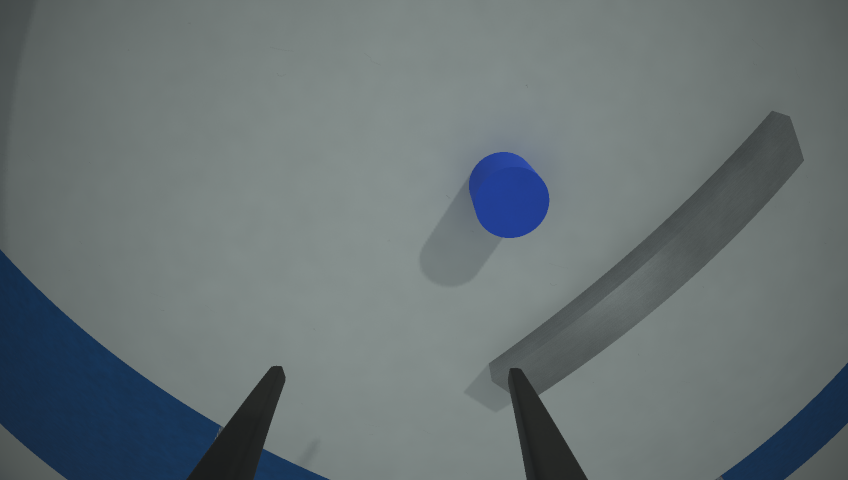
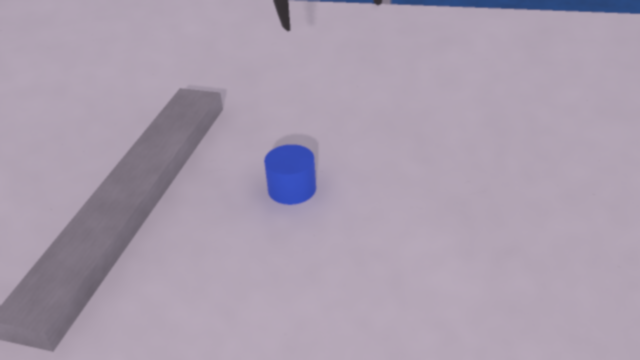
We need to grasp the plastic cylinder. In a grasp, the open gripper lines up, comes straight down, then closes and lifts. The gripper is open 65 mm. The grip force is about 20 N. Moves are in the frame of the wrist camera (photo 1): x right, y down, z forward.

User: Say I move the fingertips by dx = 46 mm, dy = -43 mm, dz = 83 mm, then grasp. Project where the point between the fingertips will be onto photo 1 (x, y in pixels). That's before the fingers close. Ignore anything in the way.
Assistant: [501, 230]

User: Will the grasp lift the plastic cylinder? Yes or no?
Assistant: No
